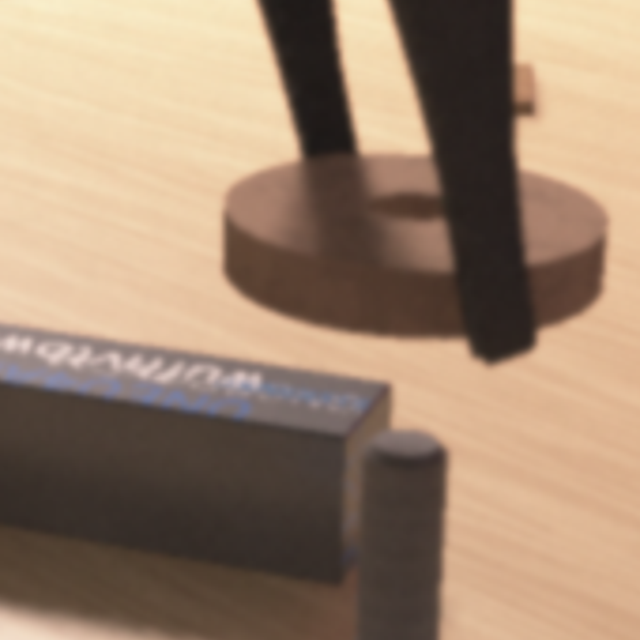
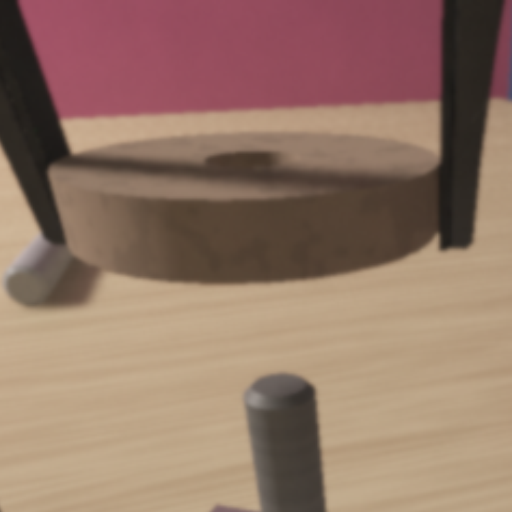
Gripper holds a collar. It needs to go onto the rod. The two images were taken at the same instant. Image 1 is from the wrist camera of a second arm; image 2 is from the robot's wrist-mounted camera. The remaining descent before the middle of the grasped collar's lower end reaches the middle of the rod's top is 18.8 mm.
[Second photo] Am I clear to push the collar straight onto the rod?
Yes. It's lined up and straight, so slide it straight on.
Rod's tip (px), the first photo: [406, 441]
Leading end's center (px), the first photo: [412, 273]
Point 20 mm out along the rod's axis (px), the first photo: [414, 261]
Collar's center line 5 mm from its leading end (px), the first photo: [415, 227]
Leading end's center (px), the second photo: [260, 229]
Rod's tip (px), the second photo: [278, 384]
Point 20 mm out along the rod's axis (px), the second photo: [258, 217]
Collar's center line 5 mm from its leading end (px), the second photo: [255, 181]
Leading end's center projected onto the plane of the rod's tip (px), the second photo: [279, 385]
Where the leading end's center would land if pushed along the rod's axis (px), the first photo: [405, 442]
